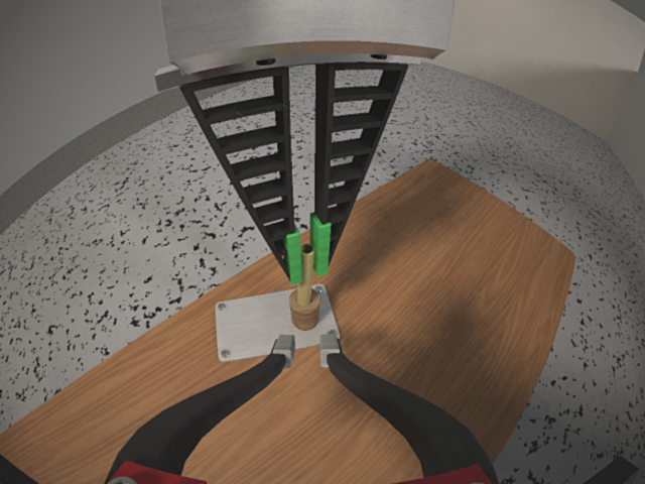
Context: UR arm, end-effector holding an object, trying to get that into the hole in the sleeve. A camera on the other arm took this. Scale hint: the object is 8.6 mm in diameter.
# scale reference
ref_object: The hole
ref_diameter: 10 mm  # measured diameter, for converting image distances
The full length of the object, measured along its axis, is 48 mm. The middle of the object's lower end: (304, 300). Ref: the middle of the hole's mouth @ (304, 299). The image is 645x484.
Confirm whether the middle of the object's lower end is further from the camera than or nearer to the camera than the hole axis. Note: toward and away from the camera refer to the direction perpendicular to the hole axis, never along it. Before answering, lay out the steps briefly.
Leading end at (304, 300), hole at (304, 299)
Gap along the axis ≈ 0.5 mm
Pushed straight in, it lands at (304, 301)
Its miss has a component of 1.9 px nearer to the camera
Scale that way ≈ 1.29 px/mm
Offset = 1.9 / 1.29 = 1.5 mm
=> nearer
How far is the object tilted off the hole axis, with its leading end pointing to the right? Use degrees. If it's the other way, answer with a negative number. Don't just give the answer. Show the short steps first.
Leading end at (304, 300)
30 mm back along its center line: (305, 271)
If it were straight, that would be at (302, 273)
The difference has a component of 2.9 px to the right
At about 1.75 px/mm, that's 2.9 / 1.75 = 1.7 mm
Its tail end leans asin(1.7 / 30) = 3° that way, so its leading end points to the left
=> -3
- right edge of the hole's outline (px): (312, 298)
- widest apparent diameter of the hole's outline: 15 px
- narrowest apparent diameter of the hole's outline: 13 px
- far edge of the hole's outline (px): (304, 292)
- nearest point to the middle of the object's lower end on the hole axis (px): (304, 298)
